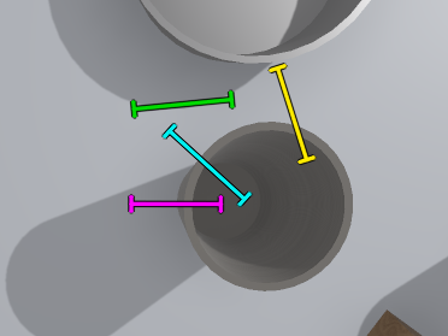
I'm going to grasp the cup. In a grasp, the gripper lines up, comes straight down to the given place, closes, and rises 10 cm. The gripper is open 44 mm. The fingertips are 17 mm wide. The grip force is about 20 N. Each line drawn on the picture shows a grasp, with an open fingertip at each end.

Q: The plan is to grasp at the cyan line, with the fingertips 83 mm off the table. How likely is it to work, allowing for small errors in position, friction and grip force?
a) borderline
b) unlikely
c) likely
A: c
